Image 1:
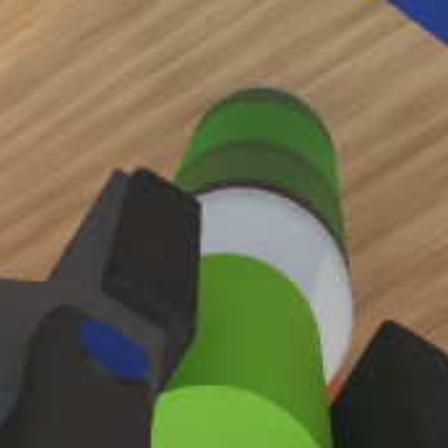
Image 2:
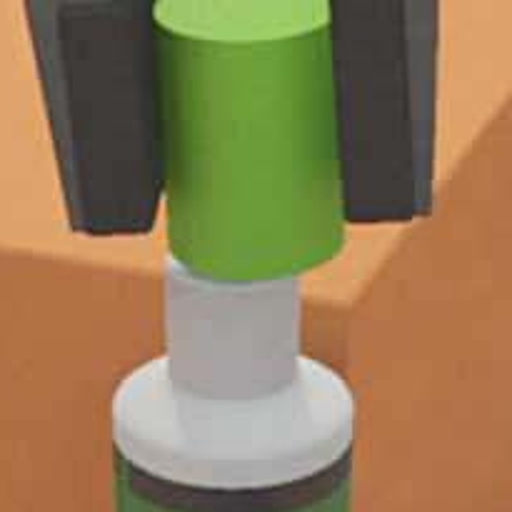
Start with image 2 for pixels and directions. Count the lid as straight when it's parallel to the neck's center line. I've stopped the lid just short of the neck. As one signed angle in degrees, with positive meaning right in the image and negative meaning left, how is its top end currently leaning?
-2.2°

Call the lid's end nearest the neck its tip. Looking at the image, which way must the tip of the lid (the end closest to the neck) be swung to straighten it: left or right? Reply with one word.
left

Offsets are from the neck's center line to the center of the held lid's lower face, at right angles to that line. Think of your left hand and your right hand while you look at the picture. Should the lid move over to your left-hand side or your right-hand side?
It should move over to the left-hand side.

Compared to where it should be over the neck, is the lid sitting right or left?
right

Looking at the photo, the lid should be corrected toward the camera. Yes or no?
No
